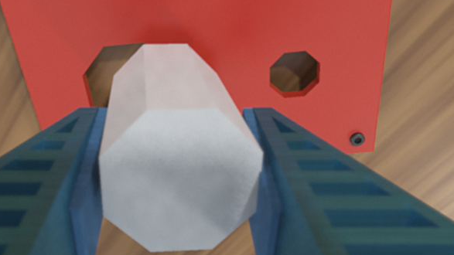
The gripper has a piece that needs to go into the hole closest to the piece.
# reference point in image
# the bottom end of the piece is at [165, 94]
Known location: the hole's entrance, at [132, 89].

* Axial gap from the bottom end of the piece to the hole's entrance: 9.5 mm
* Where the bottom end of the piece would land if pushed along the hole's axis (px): [168, 80]
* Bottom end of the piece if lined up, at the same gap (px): [127, 104]
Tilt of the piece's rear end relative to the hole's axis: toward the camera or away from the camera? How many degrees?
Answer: 10.2° toward
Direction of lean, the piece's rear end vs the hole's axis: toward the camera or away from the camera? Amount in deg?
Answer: 10.2° toward
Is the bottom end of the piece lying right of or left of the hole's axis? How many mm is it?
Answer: 9.3 mm right
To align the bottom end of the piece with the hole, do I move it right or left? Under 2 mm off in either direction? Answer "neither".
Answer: Left
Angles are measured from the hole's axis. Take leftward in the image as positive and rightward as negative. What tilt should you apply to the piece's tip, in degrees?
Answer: -5.3°
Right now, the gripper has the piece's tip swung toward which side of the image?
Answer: Left
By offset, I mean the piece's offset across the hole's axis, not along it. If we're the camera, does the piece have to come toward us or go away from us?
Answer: away from us
